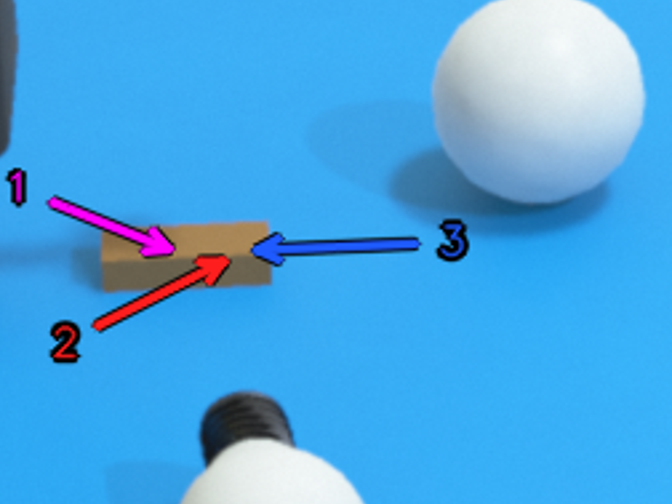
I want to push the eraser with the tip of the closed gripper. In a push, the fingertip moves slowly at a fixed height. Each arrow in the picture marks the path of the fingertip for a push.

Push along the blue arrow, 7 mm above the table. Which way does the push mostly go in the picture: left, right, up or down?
left

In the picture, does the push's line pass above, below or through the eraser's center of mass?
Through it

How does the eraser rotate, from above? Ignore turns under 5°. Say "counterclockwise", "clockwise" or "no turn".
no turn
